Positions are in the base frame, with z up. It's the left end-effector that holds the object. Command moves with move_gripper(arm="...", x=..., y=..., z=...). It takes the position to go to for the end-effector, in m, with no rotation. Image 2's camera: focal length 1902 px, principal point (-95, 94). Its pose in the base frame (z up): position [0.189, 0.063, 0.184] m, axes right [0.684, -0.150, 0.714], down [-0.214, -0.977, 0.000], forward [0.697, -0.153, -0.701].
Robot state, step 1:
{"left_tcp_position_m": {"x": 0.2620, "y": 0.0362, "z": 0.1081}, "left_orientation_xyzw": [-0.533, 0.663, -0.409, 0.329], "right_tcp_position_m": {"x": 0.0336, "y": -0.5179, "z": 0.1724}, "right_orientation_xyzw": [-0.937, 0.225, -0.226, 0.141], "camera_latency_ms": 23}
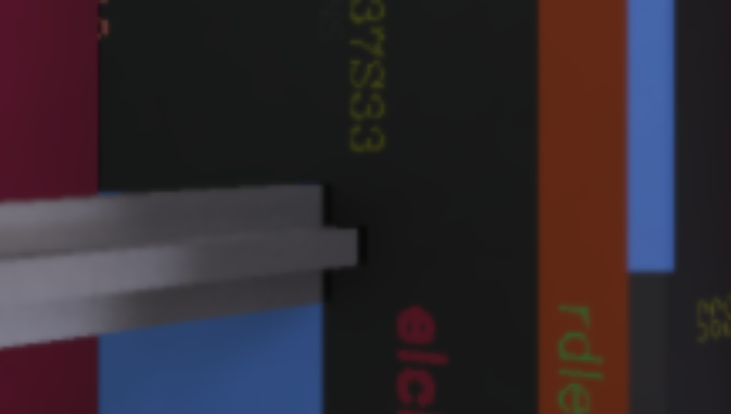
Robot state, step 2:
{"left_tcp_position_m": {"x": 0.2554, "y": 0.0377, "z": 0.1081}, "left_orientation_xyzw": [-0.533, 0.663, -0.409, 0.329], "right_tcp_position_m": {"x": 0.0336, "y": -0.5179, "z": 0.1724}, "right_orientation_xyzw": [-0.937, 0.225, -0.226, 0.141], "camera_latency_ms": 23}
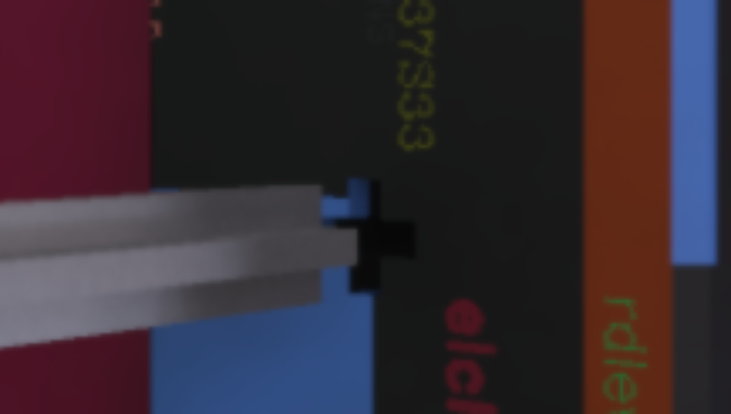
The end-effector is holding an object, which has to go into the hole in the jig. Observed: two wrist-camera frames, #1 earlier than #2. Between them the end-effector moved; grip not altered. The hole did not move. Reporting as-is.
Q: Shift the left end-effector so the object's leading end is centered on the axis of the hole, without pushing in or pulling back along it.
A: move_gripper(arm="left", x=0.2554, y=0.0377, z=0.1081)
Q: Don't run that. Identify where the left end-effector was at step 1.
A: {"x": 0.2620, "y": 0.0362, "z": 0.1081}
